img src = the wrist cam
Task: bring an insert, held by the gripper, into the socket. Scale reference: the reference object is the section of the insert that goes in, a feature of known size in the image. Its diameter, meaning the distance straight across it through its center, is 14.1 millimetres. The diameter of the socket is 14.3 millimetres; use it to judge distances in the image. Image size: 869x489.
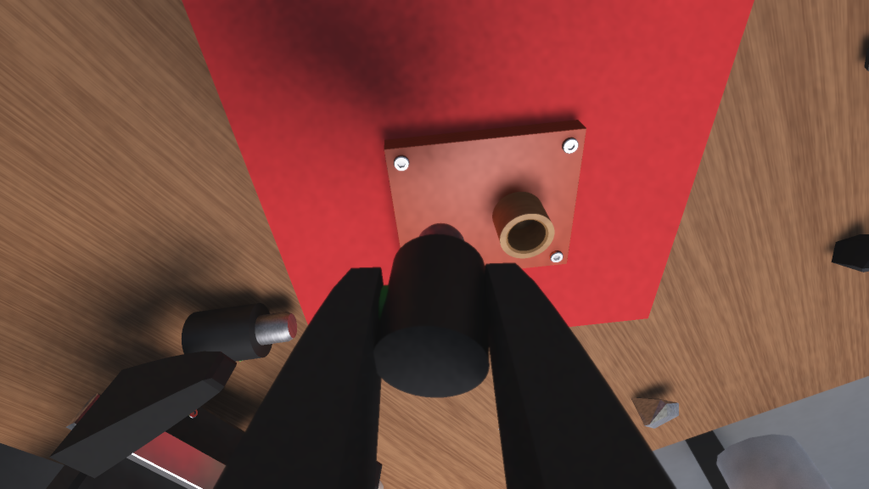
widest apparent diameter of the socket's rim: 39 px
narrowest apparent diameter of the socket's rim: 30 px

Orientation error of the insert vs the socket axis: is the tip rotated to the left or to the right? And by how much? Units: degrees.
7.9° right

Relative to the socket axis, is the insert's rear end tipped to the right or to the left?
left
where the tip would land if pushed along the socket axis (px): (436, 203)
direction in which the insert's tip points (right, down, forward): [0.07, -0.62, 0.78]
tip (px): (441, 238)
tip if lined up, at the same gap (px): (542, 272)

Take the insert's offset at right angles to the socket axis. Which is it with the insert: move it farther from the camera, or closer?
Move it farther from the camera, 25.1 mm.

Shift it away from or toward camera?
Away
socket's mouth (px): (527, 236)
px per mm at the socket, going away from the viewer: 2.1
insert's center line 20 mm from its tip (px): (437, 284)
